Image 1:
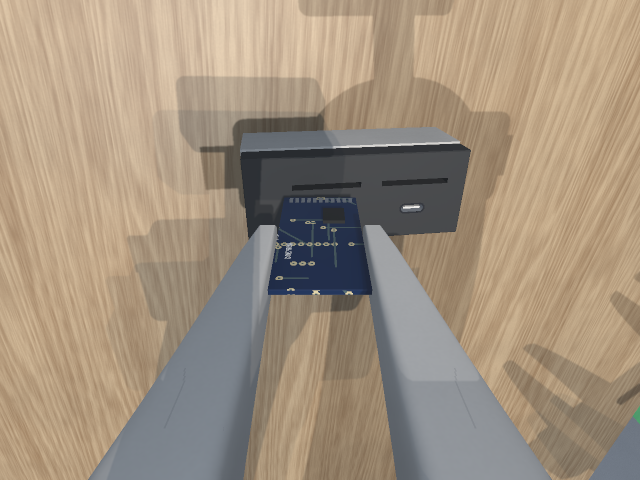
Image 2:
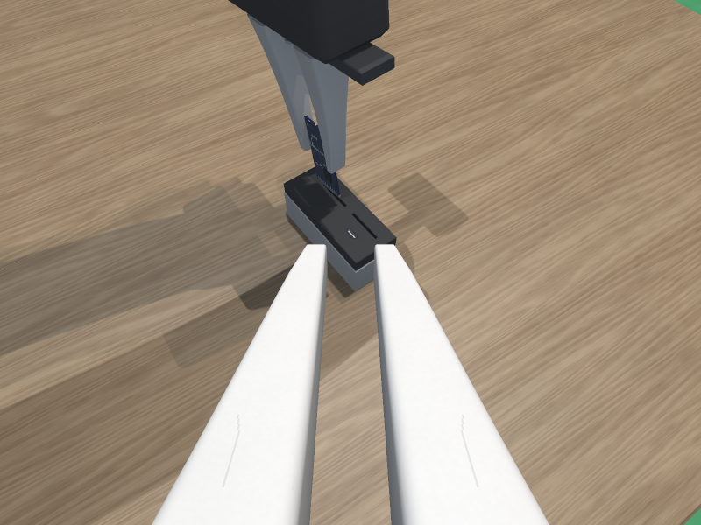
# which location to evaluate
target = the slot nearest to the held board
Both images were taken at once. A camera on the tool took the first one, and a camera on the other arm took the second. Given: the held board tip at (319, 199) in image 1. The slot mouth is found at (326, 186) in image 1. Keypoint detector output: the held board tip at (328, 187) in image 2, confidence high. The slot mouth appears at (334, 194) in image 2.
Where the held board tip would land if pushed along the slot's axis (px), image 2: (328, 193)
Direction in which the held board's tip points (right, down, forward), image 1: [0.00, -0.52, 0.85]
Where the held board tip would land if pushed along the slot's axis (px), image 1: (317, 192)
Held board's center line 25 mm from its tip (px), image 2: (323, 158)
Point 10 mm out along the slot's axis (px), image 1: (331, 197)
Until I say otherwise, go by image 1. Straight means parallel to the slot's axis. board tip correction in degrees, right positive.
-8
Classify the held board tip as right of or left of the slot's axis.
Left
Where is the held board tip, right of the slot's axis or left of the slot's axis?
Left
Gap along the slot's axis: 6.0 mm
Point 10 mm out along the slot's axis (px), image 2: (334, 184)
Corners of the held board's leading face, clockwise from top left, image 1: (284, 197), (355, 197), (355, 201), (284, 201)
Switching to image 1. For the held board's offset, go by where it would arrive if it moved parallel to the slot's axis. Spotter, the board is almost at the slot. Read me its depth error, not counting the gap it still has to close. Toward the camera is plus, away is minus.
-1.2 mm
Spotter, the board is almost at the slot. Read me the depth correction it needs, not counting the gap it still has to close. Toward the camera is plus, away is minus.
+1.2 mm
